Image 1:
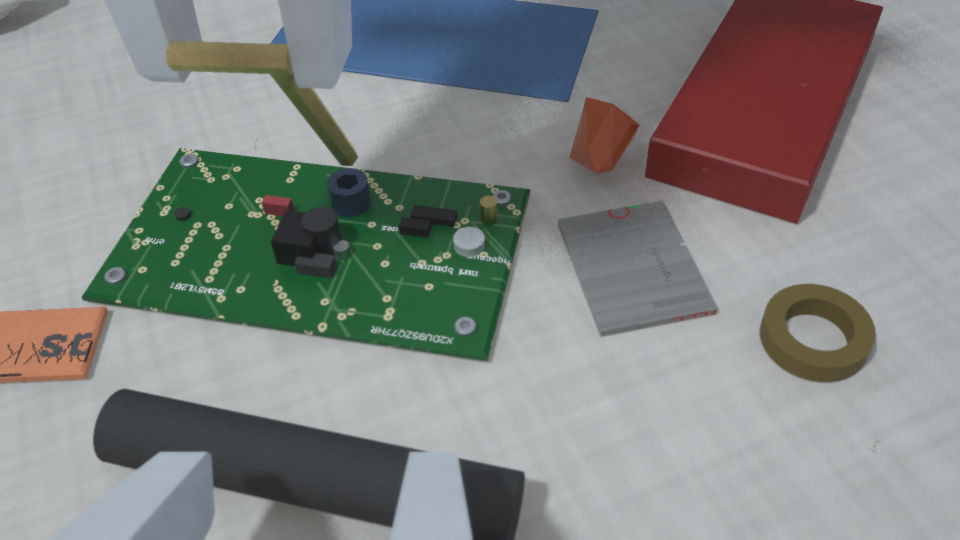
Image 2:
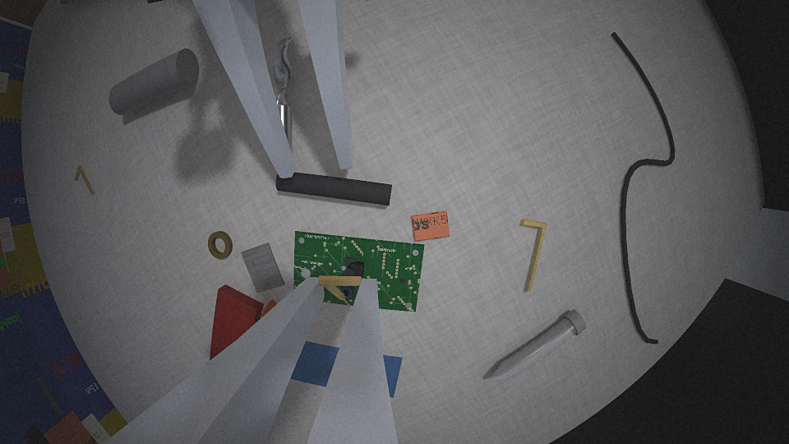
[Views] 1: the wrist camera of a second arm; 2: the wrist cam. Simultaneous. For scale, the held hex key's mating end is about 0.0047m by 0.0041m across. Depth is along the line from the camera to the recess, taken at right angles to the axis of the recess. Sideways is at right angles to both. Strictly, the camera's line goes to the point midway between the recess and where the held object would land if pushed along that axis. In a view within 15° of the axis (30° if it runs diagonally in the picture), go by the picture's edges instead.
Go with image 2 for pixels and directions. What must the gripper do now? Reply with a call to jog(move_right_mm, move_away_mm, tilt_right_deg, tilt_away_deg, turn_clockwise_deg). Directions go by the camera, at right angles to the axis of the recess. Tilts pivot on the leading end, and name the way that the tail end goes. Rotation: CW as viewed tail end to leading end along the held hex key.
jog(1.1, -0.5, 12, 29, 6)

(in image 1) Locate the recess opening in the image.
[347, 181]

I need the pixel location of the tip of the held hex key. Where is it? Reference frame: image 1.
[347, 157]

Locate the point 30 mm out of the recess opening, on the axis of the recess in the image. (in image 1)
[324, 65]

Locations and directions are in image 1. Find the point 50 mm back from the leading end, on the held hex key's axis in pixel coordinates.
[273, 56]

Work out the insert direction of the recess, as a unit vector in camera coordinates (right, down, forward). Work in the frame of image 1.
[0.04, 0.67, 0.74]

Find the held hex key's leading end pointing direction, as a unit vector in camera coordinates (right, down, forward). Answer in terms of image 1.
[0.09, 0.19, 0.98]

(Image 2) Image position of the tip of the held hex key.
[342, 296]

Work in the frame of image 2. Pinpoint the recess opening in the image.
[345, 292]

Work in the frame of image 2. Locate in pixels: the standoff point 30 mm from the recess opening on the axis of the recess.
[337, 312]

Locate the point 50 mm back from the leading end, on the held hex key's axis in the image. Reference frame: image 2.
[323, 280]

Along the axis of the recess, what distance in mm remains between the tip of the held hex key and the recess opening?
7.1 mm

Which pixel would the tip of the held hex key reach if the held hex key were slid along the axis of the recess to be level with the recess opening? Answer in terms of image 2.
[344, 292]

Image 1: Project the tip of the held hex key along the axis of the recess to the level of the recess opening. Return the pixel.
[352, 181]

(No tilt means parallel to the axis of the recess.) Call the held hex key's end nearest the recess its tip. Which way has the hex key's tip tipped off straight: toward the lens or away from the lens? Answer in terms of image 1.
Away from the lens, by 29°.

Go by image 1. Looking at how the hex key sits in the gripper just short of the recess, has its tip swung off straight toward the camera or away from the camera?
Its tip has swung 29° away from the camera.

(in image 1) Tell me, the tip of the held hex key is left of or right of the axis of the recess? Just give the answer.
Right
